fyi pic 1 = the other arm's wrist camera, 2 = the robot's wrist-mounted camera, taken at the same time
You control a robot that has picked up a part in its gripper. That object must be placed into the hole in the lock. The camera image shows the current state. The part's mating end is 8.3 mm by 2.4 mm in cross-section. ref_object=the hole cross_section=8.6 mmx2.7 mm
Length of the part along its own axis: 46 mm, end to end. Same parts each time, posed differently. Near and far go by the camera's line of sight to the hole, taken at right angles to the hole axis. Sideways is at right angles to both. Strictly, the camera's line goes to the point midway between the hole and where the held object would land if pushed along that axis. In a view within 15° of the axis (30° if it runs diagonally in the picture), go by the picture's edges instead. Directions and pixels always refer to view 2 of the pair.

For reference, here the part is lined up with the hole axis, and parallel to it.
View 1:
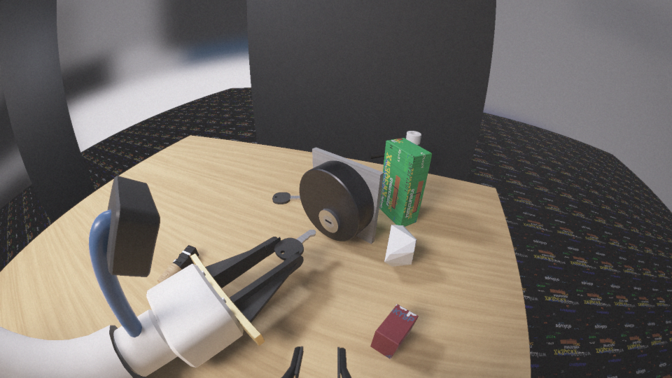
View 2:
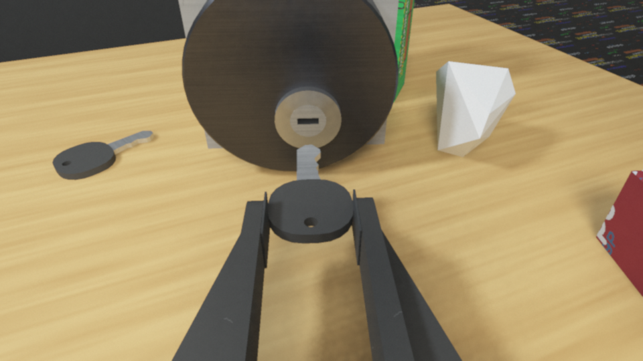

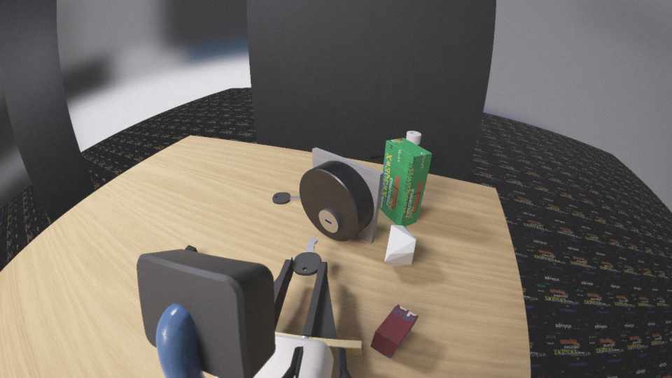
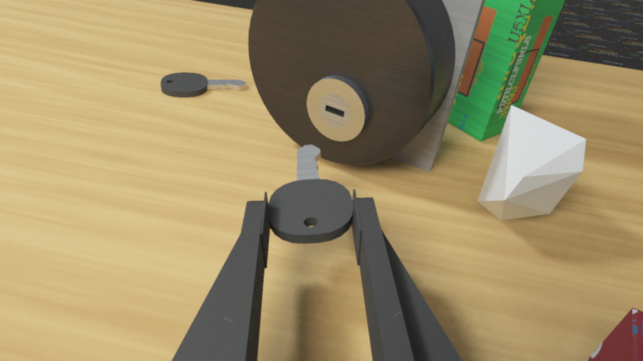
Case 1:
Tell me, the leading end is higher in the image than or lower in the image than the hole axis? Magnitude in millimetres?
Lower, 5.1 mm
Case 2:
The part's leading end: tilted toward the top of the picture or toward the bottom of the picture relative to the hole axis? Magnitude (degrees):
Up, 25°
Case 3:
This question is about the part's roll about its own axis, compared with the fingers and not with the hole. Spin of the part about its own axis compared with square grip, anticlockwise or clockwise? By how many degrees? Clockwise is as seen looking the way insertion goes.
Anticlockwise, 2°
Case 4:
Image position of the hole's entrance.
(334, 111)
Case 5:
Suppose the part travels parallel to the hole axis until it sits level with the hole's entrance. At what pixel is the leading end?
(340, 122)
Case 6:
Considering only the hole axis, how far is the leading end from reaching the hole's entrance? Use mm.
23.8 mm

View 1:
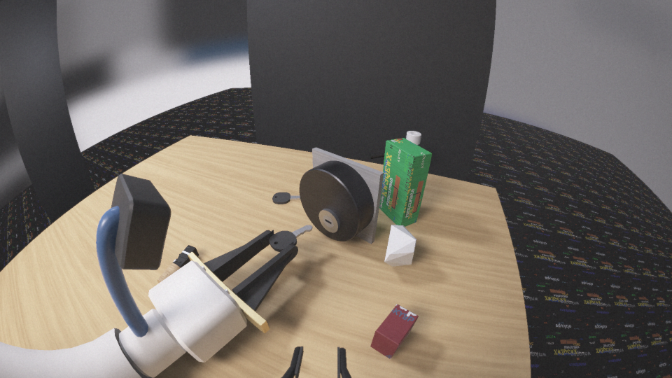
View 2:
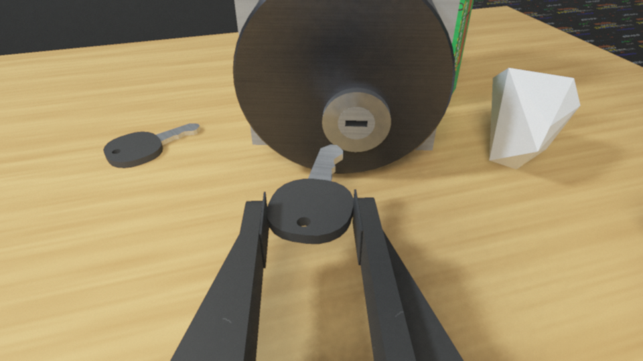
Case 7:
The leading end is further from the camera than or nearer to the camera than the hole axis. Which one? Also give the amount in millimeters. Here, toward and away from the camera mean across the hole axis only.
Further, 1.1 mm
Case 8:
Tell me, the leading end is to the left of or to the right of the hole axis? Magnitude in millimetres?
Left, 7.9 mm
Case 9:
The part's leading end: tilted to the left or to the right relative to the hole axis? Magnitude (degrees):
Right, 9°
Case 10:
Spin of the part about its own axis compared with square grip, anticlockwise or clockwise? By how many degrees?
Anticlockwise, 2°
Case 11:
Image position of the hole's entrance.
(356, 123)
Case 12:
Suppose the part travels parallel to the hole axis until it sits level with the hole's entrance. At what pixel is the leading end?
(335, 125)
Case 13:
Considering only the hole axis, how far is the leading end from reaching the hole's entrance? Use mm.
16.1 mm

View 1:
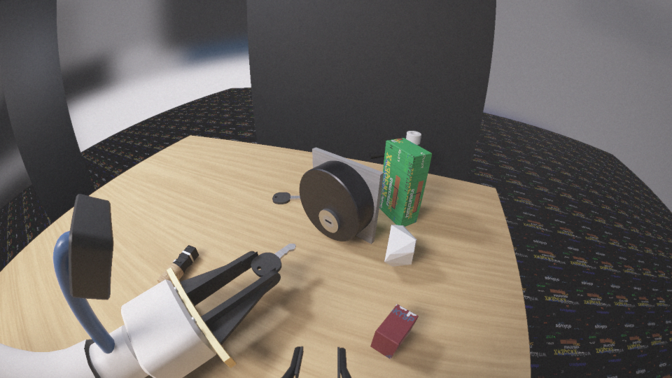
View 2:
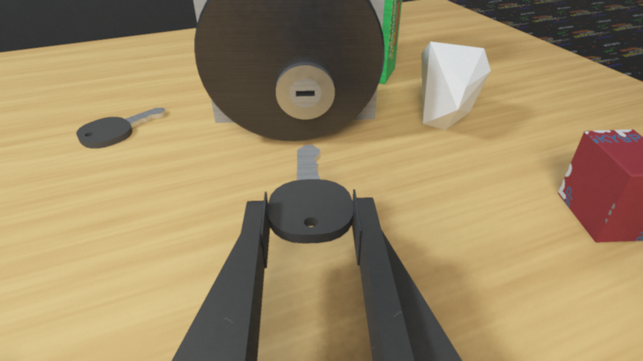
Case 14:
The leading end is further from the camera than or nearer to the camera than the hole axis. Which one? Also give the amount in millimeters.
Nearer, 1.0 mm
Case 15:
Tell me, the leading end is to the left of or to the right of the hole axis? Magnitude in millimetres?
Right, 0.9 mm
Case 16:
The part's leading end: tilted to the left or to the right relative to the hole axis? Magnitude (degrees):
0°
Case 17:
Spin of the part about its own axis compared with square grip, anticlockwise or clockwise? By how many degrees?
0°
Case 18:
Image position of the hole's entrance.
(305, 93)
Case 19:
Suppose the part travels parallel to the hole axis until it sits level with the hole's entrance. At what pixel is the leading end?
(307, 91)
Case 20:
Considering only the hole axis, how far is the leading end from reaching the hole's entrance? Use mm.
46.5 mm

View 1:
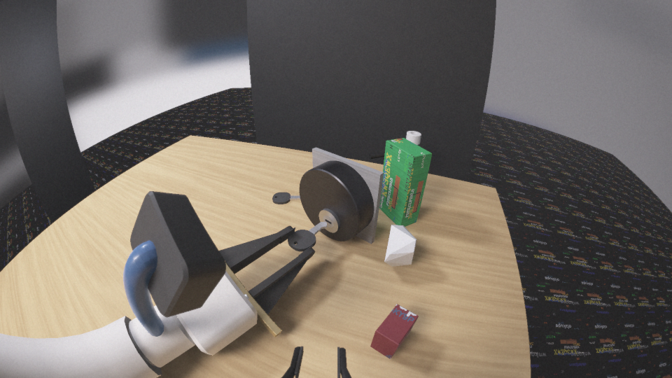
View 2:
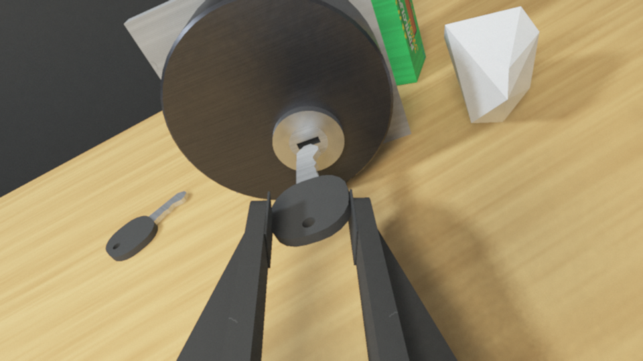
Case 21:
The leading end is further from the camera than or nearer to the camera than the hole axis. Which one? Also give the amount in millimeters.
0.0 mm
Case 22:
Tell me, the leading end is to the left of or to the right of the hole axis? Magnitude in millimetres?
0.0 mm
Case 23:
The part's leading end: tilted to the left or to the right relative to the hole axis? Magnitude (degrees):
0°
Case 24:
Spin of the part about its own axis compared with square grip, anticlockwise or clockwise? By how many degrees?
Anticlockwise, 21°
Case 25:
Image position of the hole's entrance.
(308, 143)
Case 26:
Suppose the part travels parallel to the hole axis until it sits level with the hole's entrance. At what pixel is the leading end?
(308, 142)
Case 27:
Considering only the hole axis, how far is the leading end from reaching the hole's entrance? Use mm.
3.3 mm
